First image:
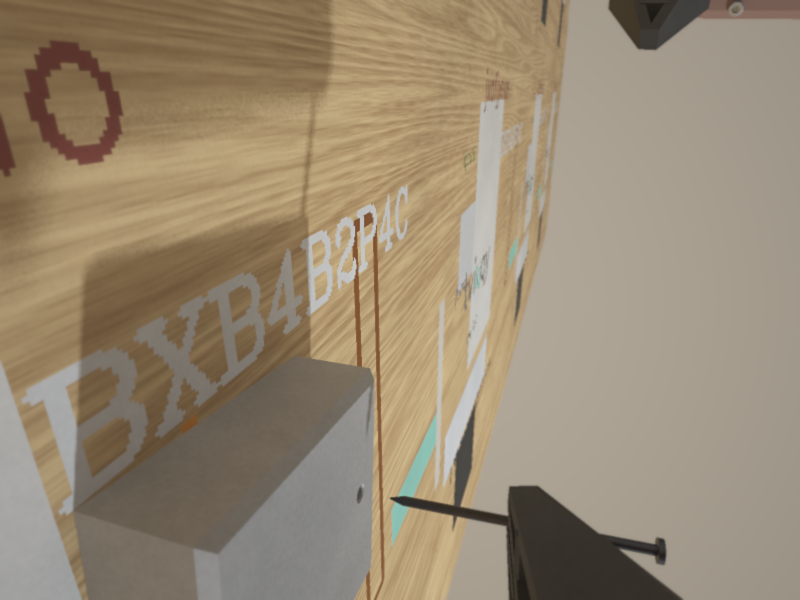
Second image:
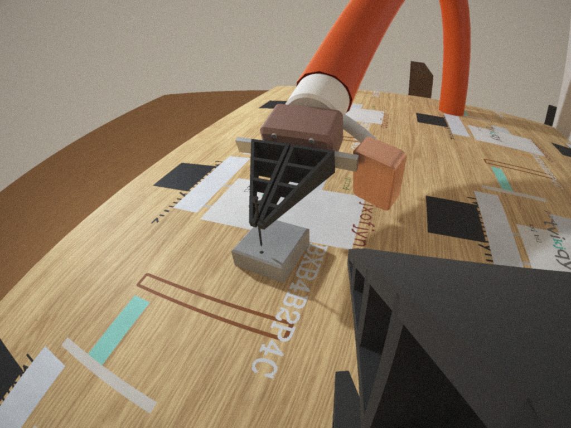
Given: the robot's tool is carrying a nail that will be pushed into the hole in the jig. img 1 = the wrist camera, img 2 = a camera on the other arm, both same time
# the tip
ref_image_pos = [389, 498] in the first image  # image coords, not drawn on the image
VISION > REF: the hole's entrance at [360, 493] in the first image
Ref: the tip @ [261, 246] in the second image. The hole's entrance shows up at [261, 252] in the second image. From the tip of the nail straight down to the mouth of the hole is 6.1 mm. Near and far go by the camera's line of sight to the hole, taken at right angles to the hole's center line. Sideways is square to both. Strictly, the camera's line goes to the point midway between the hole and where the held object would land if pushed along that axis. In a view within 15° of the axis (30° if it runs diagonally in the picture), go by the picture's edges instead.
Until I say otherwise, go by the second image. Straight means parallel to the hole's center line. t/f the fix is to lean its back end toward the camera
false
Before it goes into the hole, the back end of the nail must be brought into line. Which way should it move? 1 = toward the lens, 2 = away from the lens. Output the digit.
2
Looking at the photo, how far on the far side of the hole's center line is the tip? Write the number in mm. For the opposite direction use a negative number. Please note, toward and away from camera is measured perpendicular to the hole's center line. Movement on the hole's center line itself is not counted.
-0.3
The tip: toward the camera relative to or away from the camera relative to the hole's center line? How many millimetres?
toward, 0.3 mm
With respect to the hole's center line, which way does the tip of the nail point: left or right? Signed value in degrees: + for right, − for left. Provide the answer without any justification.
-1.1
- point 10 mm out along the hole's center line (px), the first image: [409, 505]
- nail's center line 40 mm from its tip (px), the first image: [612, 541]
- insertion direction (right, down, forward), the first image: [-0.95, -0.12, 0.29]
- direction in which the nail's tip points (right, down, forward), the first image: [-0.95, -0.08, 0.29]
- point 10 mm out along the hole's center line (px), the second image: [260, 243]
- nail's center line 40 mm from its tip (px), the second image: [256, 206]
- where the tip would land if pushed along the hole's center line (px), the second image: [262, 252]
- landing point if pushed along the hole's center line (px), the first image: [360, 491]
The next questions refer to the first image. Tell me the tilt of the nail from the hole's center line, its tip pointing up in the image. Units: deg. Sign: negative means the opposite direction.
-2.3
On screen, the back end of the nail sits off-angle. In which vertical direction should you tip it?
Down
